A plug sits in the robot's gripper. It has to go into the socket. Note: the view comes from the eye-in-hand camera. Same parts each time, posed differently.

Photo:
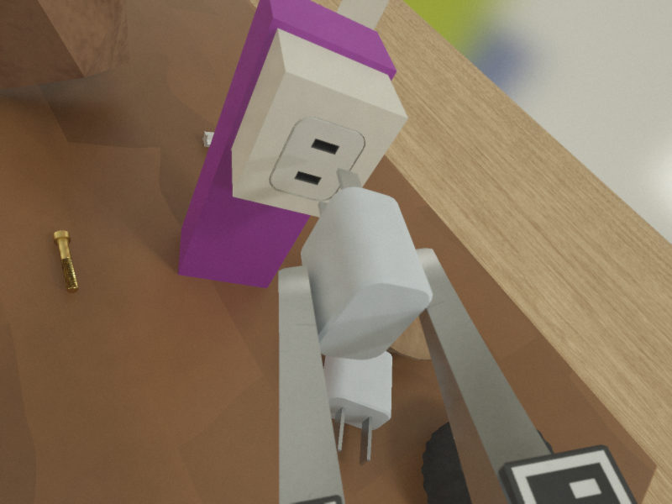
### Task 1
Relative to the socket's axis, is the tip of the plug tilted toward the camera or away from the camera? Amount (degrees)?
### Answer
Away, 3 deg
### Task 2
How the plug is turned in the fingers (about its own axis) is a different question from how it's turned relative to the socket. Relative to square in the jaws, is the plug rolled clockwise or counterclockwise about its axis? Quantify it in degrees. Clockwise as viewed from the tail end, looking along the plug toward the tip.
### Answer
Clockwise, 28 deg
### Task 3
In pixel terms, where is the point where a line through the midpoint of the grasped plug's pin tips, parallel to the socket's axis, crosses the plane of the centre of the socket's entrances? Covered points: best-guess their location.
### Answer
[331, 166]
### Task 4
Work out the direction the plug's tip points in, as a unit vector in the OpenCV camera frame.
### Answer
[-0.16, -0.71, 0.68]

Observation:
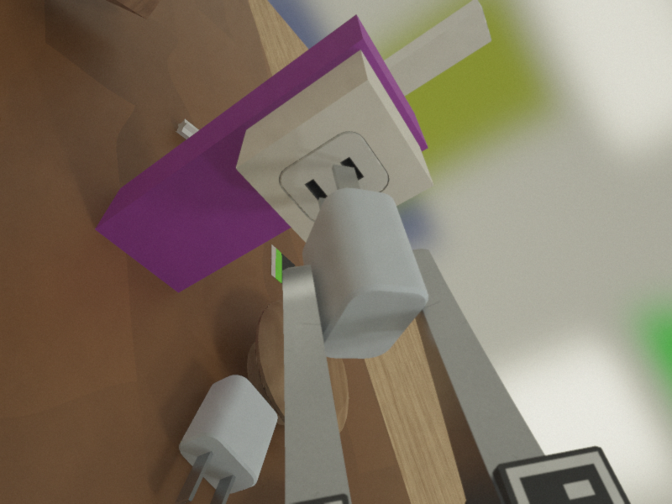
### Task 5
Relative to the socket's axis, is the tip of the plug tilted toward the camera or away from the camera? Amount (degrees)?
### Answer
Toward, 10 deg
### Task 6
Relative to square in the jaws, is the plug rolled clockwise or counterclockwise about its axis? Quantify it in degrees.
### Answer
Clockwise, 21 deg
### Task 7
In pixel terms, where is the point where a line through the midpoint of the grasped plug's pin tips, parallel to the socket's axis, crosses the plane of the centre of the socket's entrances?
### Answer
[335, 179]
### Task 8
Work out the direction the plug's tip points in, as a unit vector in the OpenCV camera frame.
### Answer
[-0.16, -0.75, 0.64]

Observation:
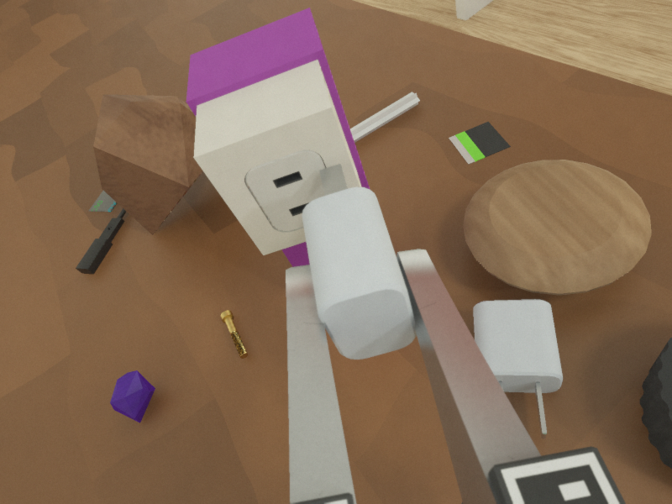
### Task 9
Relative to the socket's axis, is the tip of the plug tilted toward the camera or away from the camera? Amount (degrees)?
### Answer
0 deg
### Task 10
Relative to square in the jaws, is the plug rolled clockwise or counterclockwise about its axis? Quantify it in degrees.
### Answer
Counterclockwise, 13 deg
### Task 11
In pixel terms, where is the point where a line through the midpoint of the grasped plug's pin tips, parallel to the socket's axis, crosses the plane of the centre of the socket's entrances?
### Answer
[335, 181]
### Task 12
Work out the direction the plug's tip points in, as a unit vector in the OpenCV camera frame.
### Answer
[-0.16, -0.75, 0.64]

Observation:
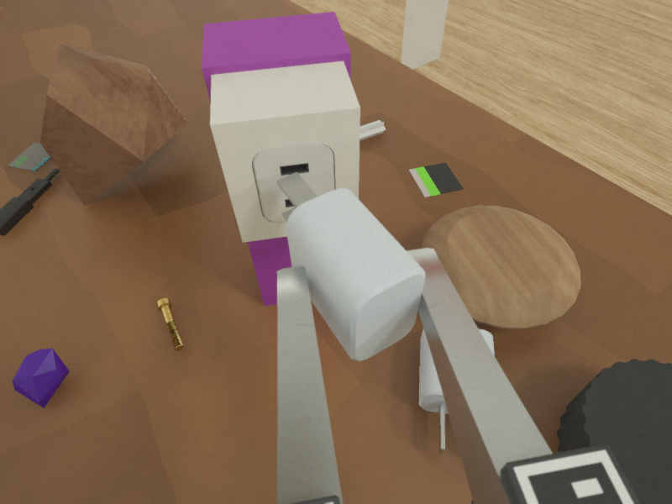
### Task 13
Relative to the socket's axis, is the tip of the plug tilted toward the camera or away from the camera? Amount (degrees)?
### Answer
Toward, 1 deg
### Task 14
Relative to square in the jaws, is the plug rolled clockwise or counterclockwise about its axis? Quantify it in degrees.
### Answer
0 deg
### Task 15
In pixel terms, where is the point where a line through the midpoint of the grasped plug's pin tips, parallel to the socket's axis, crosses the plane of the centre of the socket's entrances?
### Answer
[287, 184]
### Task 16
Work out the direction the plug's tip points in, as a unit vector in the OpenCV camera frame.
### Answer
[-0.52, -0.65, 0.55]

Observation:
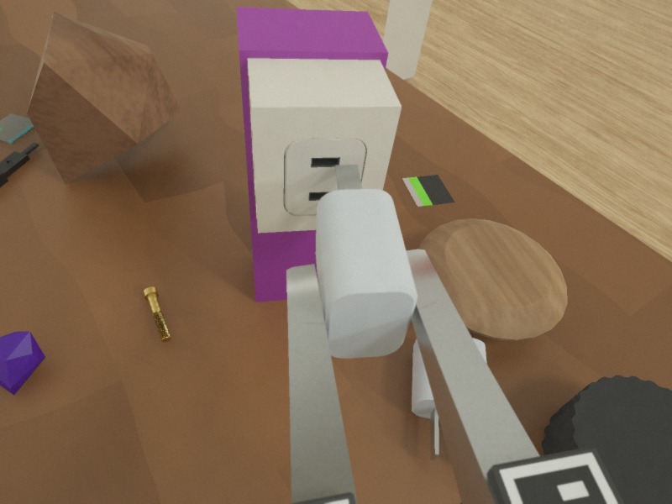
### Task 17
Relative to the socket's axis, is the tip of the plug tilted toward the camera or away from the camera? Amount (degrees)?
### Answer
Away, 1 deg
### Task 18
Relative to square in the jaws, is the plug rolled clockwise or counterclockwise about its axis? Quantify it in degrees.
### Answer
Clockwise, 4 deg
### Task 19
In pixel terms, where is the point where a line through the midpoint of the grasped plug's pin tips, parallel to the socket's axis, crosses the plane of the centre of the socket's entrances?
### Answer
[344, 180]
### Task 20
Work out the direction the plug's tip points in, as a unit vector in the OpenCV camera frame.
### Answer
[-0.09, -0.76, 0.64]

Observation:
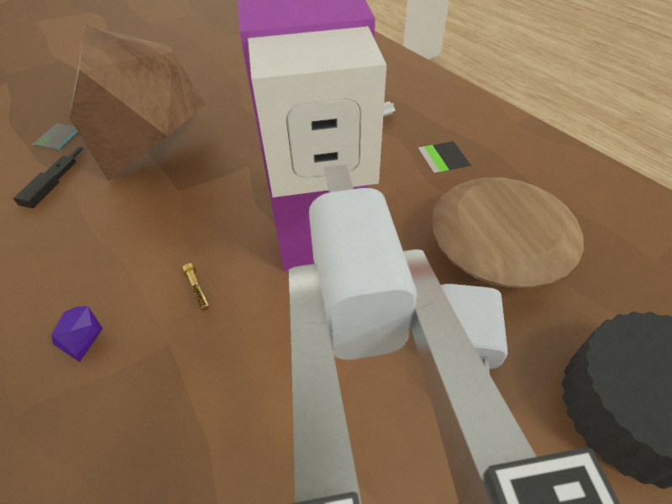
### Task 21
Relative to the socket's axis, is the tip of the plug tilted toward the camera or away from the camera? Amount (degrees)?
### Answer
0 deg
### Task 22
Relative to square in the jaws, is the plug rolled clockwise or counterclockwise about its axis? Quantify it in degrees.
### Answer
0 deg
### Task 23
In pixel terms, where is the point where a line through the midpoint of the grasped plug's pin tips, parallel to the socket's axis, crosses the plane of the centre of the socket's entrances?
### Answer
[325, 141]
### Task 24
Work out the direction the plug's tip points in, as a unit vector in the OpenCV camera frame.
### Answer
[-0.16, -0.75, 0.64]

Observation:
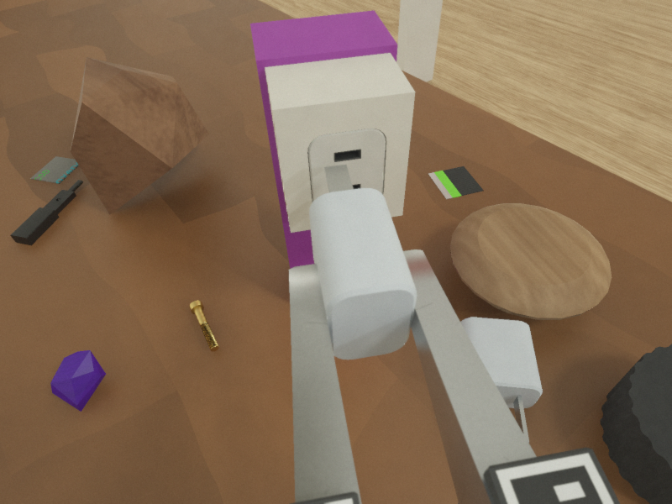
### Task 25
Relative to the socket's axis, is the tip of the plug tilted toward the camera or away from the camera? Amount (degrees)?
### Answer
Toward, 3 deg
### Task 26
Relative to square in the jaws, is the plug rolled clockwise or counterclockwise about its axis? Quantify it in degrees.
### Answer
0 deg
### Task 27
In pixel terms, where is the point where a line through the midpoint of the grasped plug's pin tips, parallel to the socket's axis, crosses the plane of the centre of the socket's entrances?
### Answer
[332, 173]
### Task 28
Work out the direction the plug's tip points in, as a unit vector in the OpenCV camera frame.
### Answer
[-0.16, -0.75, 0.64]

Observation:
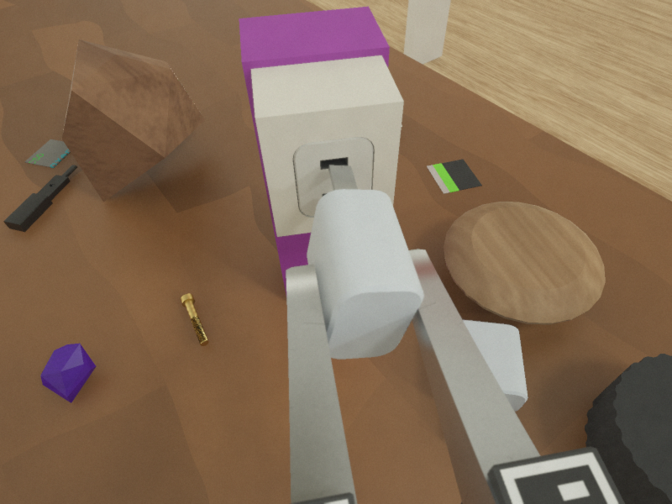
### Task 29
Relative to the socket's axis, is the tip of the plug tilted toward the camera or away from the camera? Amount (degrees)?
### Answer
0 deg
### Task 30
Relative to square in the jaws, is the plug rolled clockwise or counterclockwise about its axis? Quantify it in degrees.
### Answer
Clockwise, 12 deg
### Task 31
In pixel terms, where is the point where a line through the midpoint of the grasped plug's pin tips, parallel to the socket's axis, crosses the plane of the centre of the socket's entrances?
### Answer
[334, 179]
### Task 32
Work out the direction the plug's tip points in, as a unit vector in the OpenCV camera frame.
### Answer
[-0.16, -0.75, 0.64]
